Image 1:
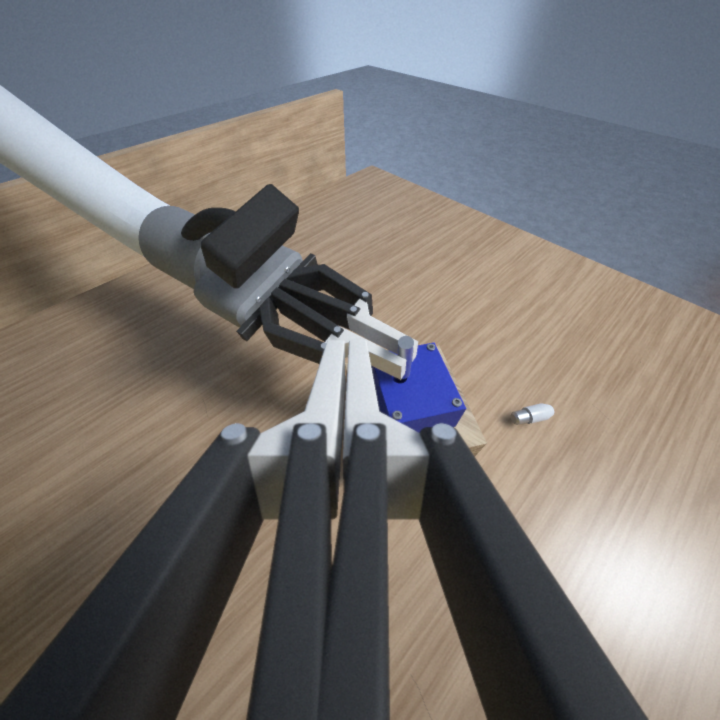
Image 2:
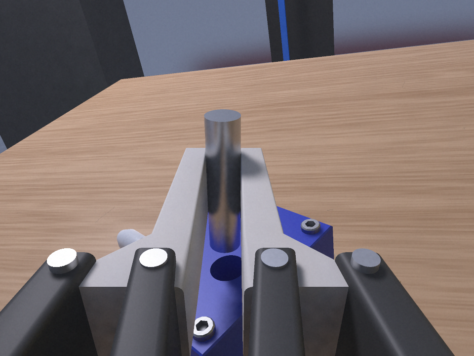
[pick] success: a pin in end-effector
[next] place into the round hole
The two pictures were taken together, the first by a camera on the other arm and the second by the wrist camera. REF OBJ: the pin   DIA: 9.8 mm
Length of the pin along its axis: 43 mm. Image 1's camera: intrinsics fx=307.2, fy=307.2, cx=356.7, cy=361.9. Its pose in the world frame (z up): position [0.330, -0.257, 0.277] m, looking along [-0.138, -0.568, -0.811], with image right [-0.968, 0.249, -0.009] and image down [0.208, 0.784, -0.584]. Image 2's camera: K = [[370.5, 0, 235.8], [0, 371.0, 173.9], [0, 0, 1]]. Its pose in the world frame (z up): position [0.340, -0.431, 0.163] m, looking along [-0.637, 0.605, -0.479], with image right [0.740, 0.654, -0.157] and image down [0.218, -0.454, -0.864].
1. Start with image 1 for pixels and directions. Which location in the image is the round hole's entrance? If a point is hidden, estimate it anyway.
(399, 376)
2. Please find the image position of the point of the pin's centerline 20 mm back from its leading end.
(404, 359)
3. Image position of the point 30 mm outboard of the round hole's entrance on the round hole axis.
(404, 353)
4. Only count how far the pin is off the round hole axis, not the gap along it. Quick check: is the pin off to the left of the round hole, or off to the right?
It's off to the right.
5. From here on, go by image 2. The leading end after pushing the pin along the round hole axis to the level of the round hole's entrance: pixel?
(229, 262)
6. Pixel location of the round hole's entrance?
(227, 267)
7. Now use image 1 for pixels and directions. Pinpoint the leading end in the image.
(403, 372)
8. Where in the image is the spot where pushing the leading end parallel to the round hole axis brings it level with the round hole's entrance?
(402, 378)
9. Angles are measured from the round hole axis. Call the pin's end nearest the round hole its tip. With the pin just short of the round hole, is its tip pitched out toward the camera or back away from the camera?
Back away from the camera
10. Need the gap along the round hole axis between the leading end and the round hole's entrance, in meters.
0.008
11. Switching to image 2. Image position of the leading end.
(224, 242)
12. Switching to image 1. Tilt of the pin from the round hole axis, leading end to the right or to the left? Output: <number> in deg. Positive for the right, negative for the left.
3
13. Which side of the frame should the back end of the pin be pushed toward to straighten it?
Right
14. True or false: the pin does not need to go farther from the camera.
False
